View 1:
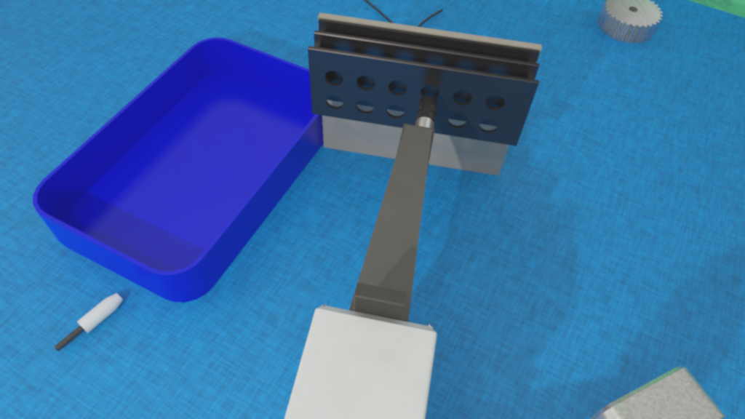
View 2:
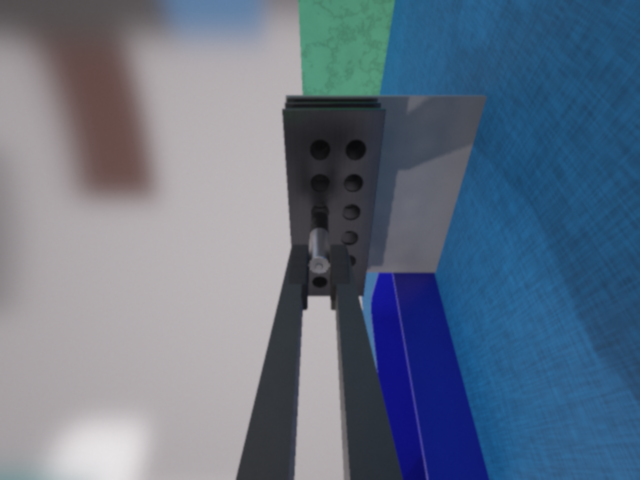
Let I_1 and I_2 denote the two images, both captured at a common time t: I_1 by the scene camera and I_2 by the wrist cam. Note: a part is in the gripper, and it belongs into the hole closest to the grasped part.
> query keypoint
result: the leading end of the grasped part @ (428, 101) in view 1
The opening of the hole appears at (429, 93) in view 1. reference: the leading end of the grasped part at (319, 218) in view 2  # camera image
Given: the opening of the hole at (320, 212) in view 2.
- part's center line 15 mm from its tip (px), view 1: (425, 119)
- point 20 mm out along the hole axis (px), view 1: (425, 116)
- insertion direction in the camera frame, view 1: [0.18, -0.79, 0.58]
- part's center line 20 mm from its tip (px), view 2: (319, 237)
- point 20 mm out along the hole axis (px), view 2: (320, 229)
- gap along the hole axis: 8.0 mm
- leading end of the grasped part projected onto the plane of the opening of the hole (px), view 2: (319, 212)
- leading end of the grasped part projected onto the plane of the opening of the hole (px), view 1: (430, 92)

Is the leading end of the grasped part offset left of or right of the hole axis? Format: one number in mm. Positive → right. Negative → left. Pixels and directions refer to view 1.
0.2
